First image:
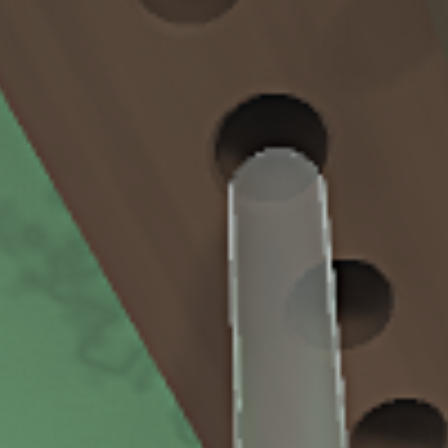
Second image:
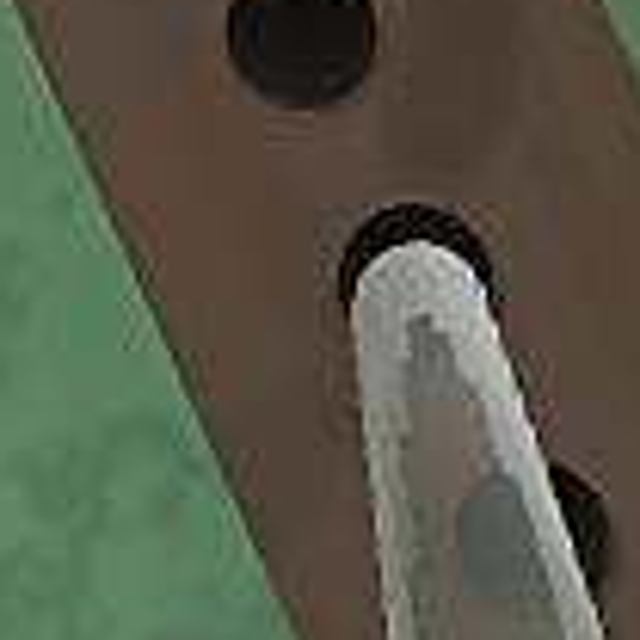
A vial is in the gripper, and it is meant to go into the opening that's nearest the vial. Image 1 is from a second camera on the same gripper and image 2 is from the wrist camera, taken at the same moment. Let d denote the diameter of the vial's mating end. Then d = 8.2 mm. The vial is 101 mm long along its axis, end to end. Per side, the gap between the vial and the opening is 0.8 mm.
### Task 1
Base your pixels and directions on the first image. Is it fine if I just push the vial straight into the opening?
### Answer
Yes. It's lined up and straight, so push it straight in.

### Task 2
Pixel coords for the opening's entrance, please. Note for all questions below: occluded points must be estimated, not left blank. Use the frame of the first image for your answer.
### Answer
(272, 154)

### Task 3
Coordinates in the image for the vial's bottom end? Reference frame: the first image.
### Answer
(276, 191)

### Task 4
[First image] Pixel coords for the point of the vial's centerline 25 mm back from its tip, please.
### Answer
(288, 388)

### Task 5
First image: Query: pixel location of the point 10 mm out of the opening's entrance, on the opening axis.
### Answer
(276, 226)

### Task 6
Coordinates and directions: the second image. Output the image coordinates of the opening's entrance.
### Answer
(416, 286)

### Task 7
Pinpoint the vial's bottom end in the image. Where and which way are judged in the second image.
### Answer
(418, 309)

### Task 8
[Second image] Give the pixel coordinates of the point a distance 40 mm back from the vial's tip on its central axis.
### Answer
(473, 548)

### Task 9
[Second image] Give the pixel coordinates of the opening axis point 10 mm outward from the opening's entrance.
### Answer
(426, 329)

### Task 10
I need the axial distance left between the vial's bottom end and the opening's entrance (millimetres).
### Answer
5.3 mm

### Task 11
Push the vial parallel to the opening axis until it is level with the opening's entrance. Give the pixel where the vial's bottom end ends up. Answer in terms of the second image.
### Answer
(413, 287)

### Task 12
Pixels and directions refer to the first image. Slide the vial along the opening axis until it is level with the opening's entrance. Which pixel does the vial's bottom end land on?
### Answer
(274, 153)
